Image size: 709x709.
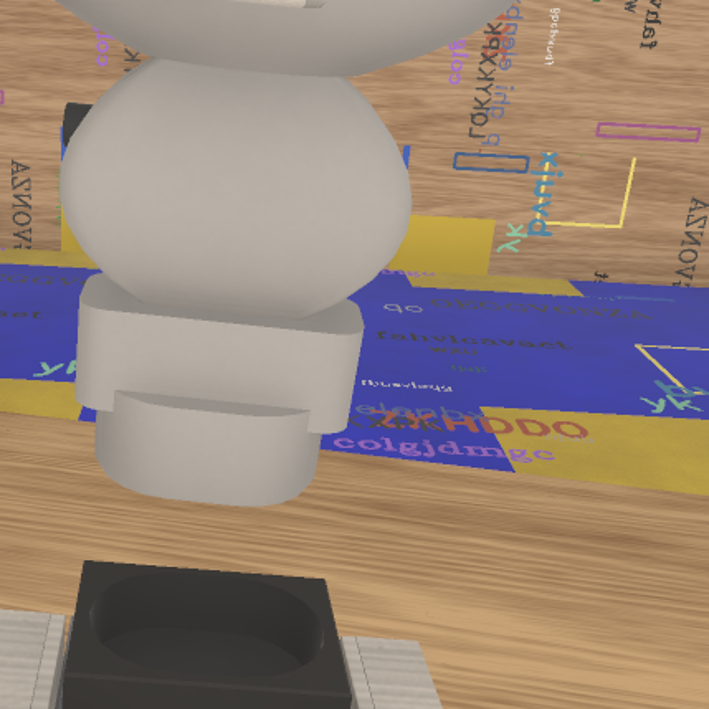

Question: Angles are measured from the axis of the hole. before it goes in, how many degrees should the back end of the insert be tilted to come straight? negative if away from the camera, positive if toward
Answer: -3.0°
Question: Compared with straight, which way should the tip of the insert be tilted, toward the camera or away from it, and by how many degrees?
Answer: Toward the camera, 3.0°
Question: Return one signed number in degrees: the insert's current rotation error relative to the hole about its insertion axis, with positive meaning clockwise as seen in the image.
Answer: 2.8
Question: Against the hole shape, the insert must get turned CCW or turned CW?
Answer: CCW
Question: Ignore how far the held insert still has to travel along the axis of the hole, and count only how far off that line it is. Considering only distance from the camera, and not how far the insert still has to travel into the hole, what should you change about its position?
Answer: Move it closer to the camera
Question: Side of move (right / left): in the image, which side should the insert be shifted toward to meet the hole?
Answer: Right
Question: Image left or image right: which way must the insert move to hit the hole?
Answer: Image right
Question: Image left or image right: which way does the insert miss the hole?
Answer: Image left
